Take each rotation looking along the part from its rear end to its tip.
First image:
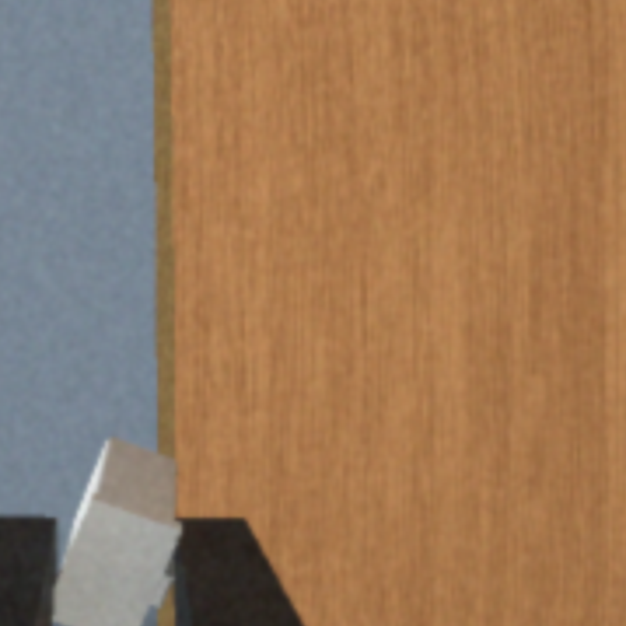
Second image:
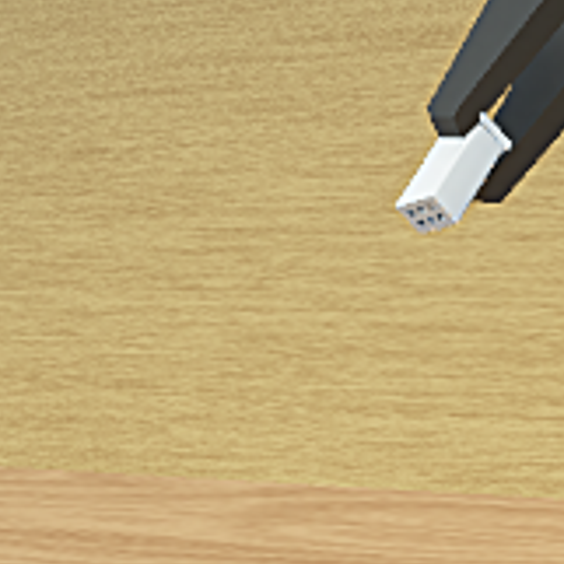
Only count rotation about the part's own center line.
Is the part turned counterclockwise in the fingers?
no
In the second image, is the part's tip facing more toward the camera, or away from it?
toward
